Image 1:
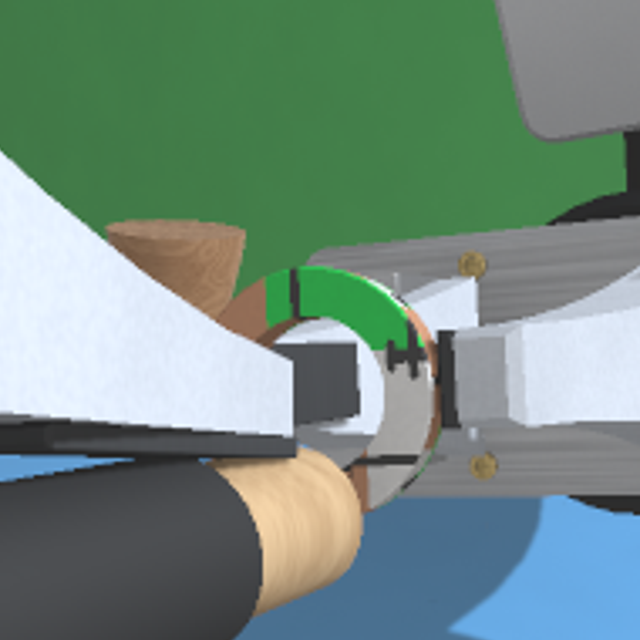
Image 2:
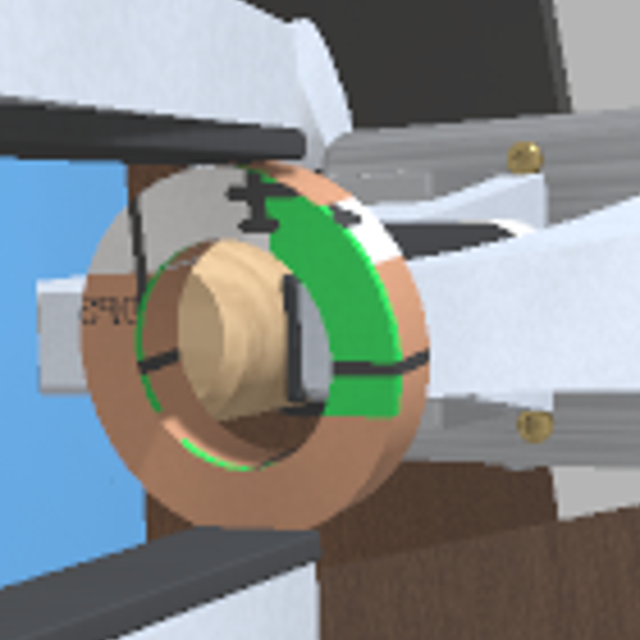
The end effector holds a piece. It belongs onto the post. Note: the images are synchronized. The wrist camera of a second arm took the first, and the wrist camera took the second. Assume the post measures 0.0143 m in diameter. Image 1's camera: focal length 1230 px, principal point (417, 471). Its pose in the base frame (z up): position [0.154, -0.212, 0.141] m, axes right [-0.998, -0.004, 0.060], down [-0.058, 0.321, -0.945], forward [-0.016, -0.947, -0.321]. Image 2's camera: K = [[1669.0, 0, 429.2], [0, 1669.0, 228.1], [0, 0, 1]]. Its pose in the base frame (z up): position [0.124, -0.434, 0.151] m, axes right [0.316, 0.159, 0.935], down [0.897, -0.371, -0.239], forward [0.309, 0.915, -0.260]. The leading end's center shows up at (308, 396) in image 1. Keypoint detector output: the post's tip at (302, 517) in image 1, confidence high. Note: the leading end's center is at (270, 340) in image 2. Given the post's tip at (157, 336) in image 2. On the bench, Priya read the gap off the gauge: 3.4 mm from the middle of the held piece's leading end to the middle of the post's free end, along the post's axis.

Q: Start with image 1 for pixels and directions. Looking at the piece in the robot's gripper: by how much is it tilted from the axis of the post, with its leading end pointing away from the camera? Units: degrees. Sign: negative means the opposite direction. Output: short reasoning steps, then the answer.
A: Leading end at (308, 396)
10 mm back along its center line: (342, 396)
If it were straight, that would be at (353, 390)
The difference has a component of 11.1 px farther from the camera
At about 8.28 px/mm, that's 11.1 / 8.28 = 1.3 mm
Its rear end leans asin(1.3 / 10) = 7° that way, so its leading end points closer to the camera
Final answer: -7
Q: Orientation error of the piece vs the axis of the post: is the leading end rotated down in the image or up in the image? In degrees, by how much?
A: up, 2°
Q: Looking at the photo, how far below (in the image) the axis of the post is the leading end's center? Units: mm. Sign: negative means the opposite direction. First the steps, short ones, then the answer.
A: Leading end at (308, 396), post at (302, 517)
Gap along the axis ≈ 3.4 mm
Pushed straight on, it lands at (292, 398)
Its miss has a component of 118.9 px up in the image
Scale that way ≈ 10.19 px/mm
Offset = 118.9 / 10.19 = 11.7 mm
Final answer: -11.7
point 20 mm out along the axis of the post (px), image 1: (387, 491)
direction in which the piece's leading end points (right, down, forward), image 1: [-0.28, 0.06, -0.96]
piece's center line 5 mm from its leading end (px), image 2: (230, 355)
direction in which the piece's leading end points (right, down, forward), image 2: [0.46, -0.14, 0.88]
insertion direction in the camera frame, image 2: [0.42, -0.01, 0.91]
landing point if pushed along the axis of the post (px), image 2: (293, 337)
